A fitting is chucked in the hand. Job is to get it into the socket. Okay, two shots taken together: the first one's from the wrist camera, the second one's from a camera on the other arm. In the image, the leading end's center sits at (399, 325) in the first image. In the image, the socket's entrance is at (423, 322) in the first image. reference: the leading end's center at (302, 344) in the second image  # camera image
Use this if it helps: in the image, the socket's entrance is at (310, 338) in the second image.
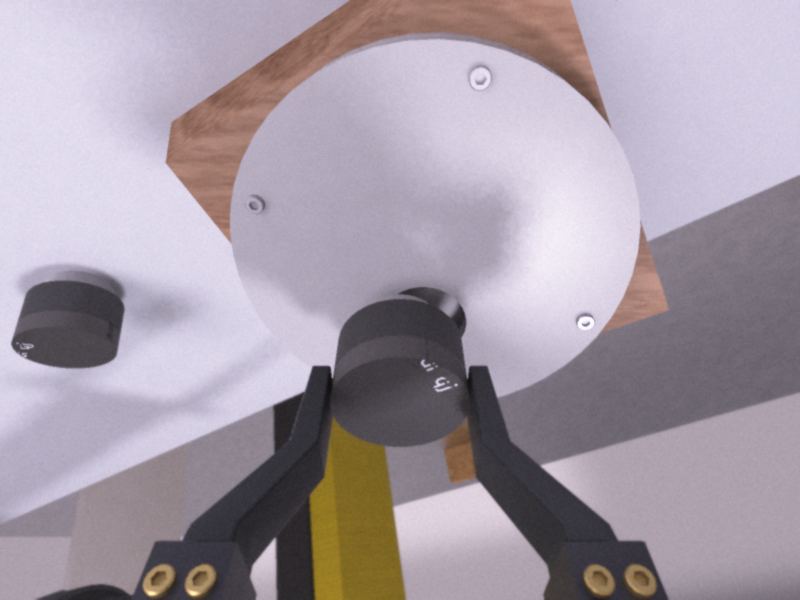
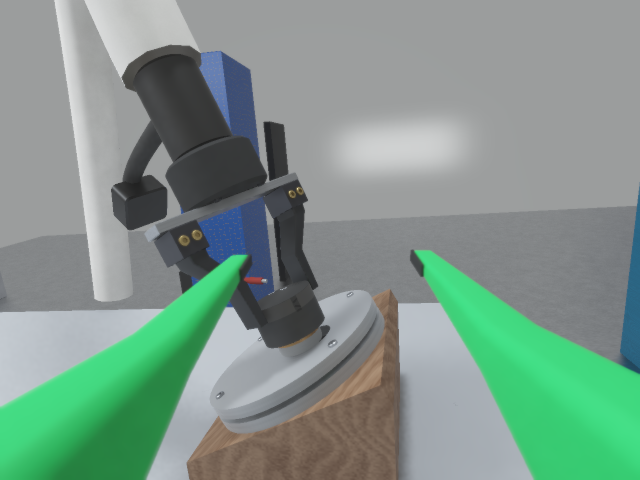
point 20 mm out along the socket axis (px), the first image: (421, 359)
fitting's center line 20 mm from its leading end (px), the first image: (399, 366)
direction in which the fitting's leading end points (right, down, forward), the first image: [0.00, -0.63, 0.77]
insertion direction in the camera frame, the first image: [0.08, -0.56, 0.83]
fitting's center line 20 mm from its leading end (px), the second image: (289, 317)
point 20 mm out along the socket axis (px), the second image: (295, 314)
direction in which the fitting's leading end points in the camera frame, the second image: [0.41, 0.91, 0.12]
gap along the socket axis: 1.9 mm
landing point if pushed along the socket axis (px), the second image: (303, 346)
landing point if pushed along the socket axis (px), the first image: (400, 322)
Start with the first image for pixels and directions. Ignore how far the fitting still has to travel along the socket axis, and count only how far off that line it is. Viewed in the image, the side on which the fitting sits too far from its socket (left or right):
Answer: Left
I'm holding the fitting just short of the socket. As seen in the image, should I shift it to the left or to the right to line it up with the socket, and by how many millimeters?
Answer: To the right, 8.5 mm
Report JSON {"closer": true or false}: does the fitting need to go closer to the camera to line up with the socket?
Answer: {"closer": true}
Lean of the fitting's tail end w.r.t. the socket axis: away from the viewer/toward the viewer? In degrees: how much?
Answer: 5 degrees away
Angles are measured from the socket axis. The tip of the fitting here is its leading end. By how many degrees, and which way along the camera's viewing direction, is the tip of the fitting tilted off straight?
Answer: 5° toward the camera
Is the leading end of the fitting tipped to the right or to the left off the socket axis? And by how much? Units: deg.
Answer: 5 degrees left
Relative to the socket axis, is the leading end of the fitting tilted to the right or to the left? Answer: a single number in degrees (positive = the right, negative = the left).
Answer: -5
